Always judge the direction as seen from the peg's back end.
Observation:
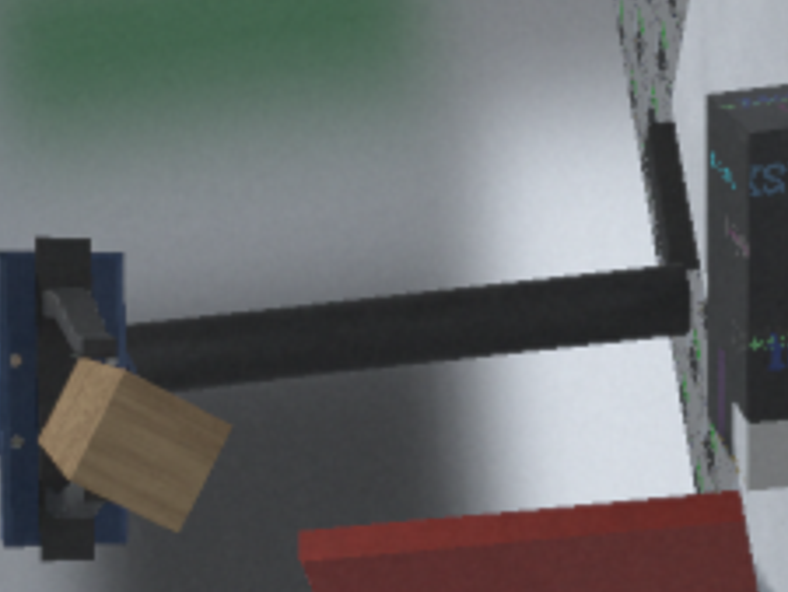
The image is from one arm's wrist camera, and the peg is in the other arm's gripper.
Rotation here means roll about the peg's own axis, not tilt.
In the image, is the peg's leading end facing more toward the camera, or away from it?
Toward

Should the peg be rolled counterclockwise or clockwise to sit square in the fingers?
Clockwise

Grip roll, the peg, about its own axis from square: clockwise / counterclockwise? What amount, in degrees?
Counterclockwise, 27.4°
